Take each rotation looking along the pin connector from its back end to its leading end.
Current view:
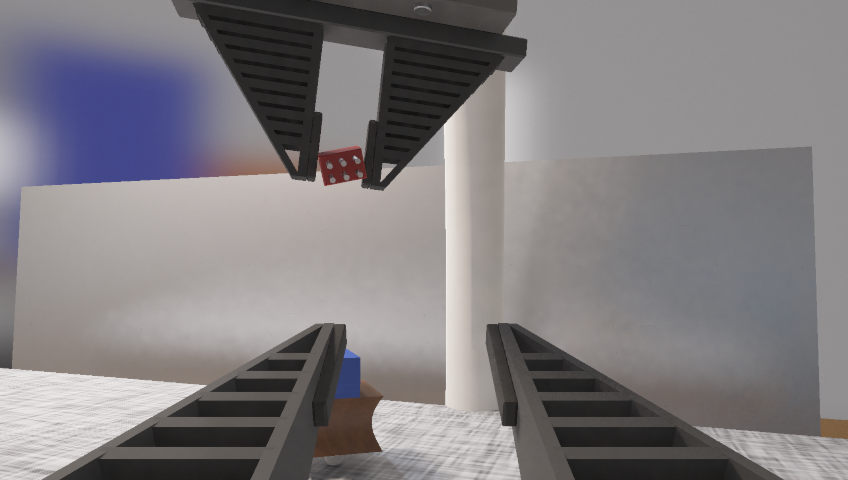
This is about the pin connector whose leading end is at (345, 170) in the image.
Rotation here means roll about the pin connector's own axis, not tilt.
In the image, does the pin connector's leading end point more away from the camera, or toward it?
toward
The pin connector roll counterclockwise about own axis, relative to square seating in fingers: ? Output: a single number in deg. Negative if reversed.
-18
